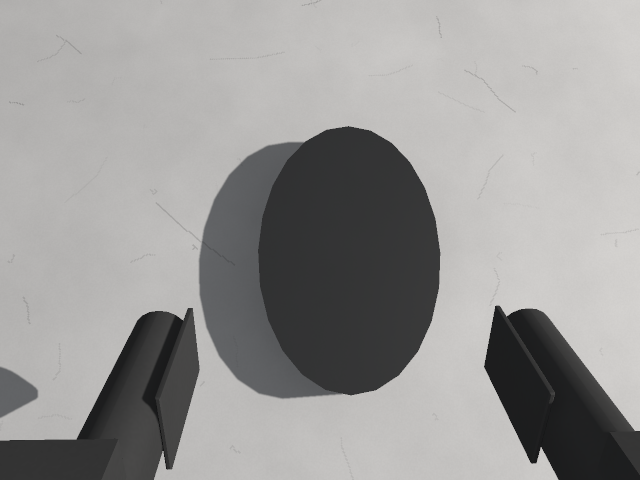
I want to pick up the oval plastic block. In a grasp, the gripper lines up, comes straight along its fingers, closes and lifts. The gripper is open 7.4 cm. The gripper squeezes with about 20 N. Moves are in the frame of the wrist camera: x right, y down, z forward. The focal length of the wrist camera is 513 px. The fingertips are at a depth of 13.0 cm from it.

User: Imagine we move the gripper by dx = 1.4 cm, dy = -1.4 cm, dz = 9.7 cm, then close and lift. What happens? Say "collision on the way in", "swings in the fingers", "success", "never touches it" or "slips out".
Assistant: collision on the way in
